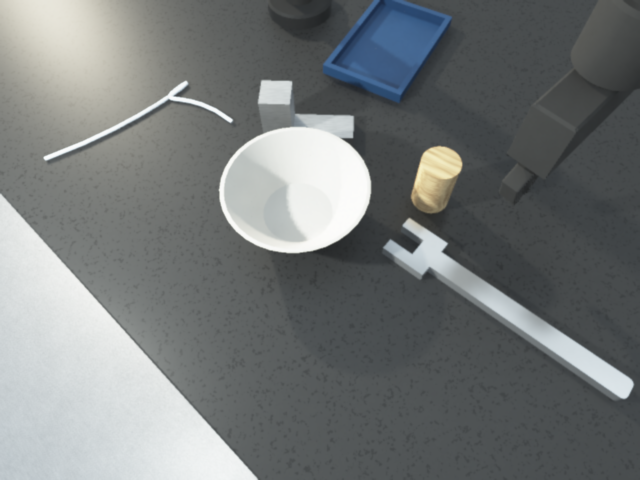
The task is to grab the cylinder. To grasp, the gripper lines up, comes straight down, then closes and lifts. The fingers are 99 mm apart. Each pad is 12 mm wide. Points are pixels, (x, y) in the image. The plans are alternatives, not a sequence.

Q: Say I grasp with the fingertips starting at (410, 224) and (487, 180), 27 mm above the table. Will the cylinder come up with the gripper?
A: No.

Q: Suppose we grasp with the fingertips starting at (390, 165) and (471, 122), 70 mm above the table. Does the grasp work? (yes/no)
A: no

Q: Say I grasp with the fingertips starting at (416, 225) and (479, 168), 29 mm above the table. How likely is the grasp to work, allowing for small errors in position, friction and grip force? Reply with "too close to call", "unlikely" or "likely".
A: unlikely

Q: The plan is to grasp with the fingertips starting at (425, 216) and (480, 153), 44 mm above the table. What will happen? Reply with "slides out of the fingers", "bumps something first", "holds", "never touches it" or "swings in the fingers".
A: slides out of the fingers

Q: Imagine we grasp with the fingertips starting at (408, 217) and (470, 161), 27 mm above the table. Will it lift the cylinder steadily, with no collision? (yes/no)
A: yes

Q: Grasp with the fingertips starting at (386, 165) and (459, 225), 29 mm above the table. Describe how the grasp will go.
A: It slips out as the fingers close.

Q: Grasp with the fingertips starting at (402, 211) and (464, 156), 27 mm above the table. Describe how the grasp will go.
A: It's held firmly, and lifts cleanly.

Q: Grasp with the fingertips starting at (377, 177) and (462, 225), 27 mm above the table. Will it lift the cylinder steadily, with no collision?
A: No.
